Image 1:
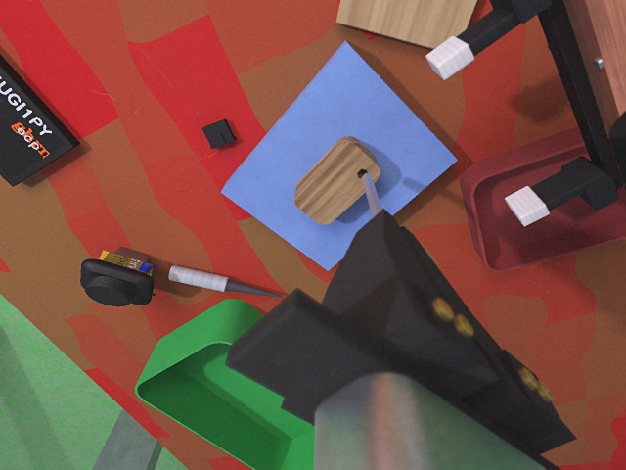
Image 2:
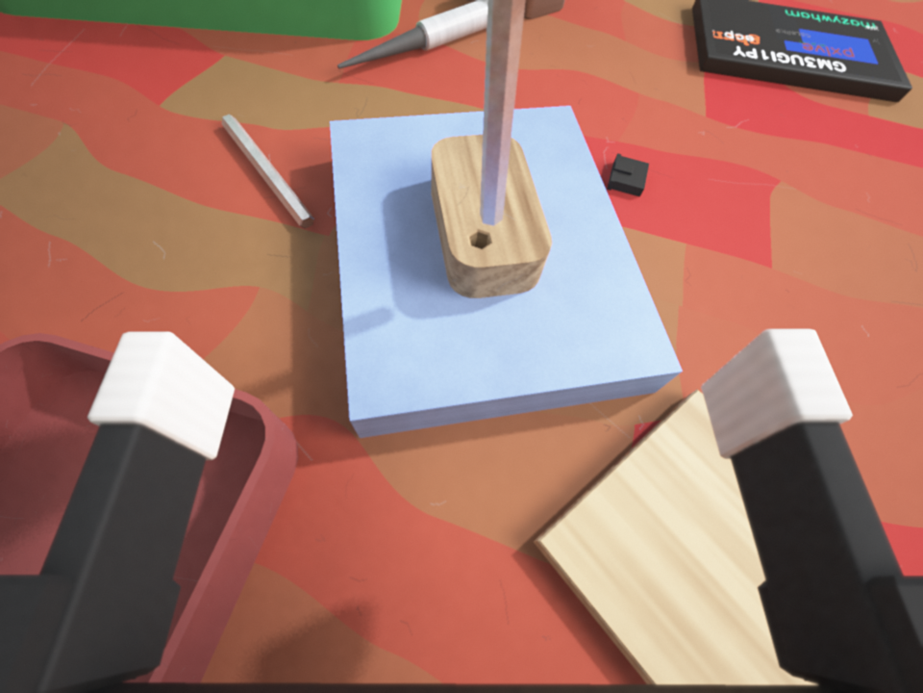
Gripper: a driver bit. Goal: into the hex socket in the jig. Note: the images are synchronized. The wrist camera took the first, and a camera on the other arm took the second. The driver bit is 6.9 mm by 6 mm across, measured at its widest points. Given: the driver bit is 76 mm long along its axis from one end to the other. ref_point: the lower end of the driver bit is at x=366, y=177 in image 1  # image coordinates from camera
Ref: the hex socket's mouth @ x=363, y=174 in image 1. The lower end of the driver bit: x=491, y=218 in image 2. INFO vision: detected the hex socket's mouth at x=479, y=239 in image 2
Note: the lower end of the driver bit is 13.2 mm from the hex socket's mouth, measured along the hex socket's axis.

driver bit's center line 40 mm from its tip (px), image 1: x=376, y=210
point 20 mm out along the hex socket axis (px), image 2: x=486, y=192
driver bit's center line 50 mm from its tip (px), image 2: x=503, y=38
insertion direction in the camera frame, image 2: [-0.06, 0.44, 0.89]
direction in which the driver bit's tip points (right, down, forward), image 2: [0.01, 0.44, 0.90]
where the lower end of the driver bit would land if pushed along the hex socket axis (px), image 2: x=486, y=246
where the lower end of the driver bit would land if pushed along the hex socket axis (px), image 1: x=365, y=169

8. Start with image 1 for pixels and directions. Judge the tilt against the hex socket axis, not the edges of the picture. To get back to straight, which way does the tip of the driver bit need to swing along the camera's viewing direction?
Away from the camera

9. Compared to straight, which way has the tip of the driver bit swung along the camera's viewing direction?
Toward the camera

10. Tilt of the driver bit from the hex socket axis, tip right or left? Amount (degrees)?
left, 1.9 deg

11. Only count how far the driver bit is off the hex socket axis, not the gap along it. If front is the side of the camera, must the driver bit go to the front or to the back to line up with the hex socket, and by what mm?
To the back, 3.1 mm.
